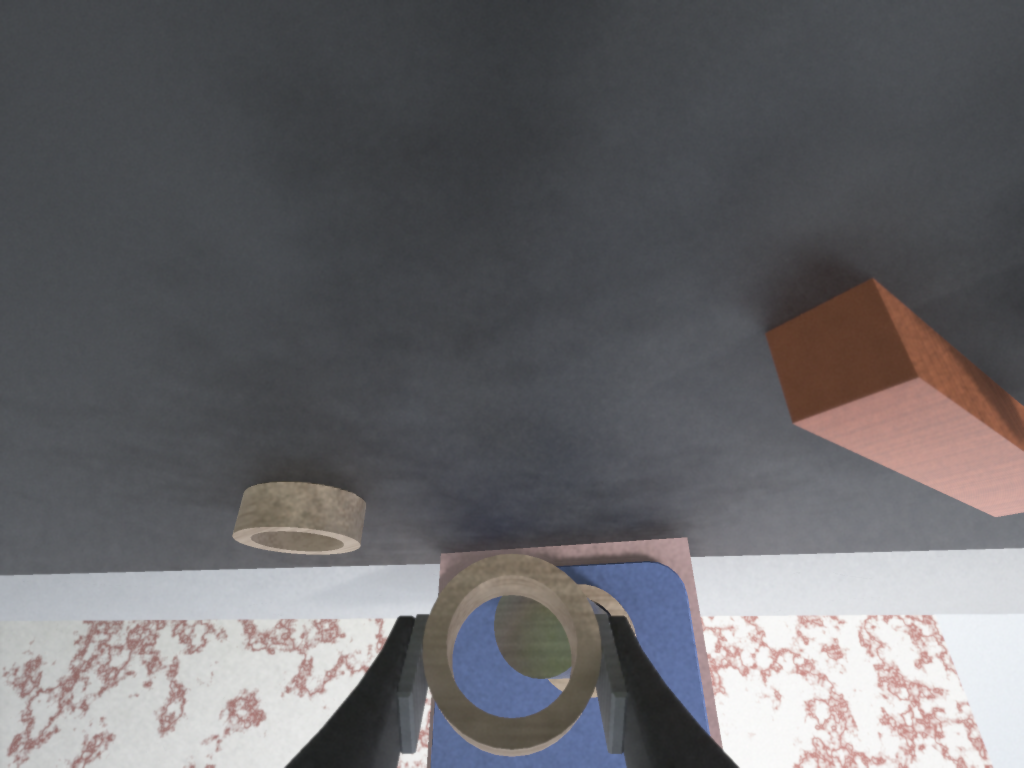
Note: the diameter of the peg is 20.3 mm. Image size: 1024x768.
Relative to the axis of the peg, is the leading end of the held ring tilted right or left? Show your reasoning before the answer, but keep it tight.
Leading end at (511,656)
10 mm back along its center line: (511,641)
If it were straight, that would be at (494,654)
The difference has a component of 16.0 px right
At about 5.66 px/mm, that's 16.0 / 5.66 = 2.8 mm
Its rear end leans asin(2.8 / 10) = 16° that way, so its leading end points left
=> left
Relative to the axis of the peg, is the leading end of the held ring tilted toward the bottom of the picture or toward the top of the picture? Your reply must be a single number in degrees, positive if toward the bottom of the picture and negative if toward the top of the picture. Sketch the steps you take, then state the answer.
Leading end at (511,656)
10 mm back along its center line: (511,641)
If it were straight, that would be at (494,654)
The difference has a component of 12.5 px toward the top of the picture
At about 6.68 px/mm, that's 12.5 / 6.68 = 1.9 mm
Its rear end leans asin(1.9 / 10) = 11° that way, so its leading end points toward the bottom of the picture
=> 11
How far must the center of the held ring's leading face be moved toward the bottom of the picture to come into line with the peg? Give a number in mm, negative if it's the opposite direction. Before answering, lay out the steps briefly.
Leading end at (511,656), peg at (539,623)
Gap along the axis ≈ 12.8 mm
Pushed straight on, it lands at (530,658)
Its miss has a component of 34.8 px toward the bottom of the picture
Scale that way ≈ 5.39 px/mm
Offset = 34.8 / 5.39 = 6.5 mm
=> -6.5
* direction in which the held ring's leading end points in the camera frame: [0.00, 0.65, 0.76]
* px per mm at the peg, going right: 4.6
